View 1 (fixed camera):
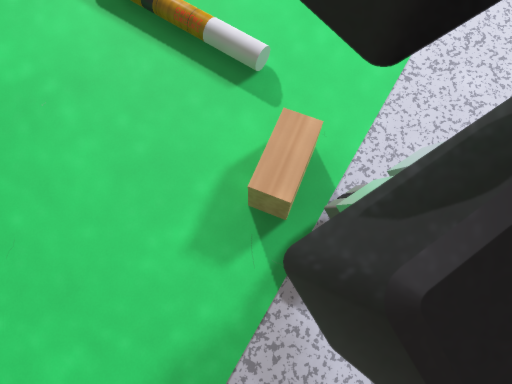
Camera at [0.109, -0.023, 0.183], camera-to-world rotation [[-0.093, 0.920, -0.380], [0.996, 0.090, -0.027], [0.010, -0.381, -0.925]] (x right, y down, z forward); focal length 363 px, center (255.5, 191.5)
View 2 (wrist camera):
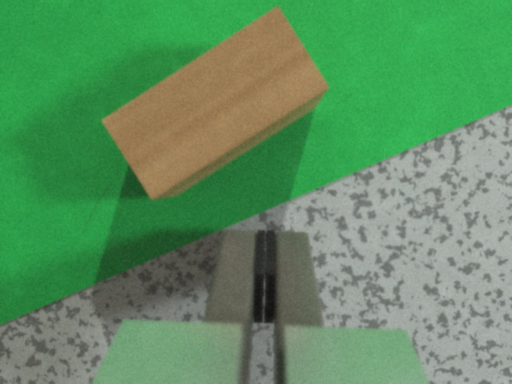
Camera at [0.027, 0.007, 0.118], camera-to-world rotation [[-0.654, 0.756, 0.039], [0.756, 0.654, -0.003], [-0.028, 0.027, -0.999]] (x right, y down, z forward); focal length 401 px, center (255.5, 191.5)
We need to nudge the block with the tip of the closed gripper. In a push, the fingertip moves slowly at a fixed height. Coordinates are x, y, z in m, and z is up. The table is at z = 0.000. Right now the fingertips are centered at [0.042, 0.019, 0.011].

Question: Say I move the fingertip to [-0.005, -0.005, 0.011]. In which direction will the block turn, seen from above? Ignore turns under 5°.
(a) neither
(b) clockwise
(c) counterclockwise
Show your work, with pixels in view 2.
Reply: The push goes from [265, 252] to [315, 59].
In view 2, it goes mostly up.
The center of mass is at [220, 113].
The push's line passes right of the center of mass.
Pushing up, right of the center of mass, turns it counterclockwise.
Answer: c

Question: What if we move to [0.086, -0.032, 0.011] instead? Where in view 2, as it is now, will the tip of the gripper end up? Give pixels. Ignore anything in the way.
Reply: [19, 250]

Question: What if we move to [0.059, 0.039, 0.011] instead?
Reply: [280, 348]
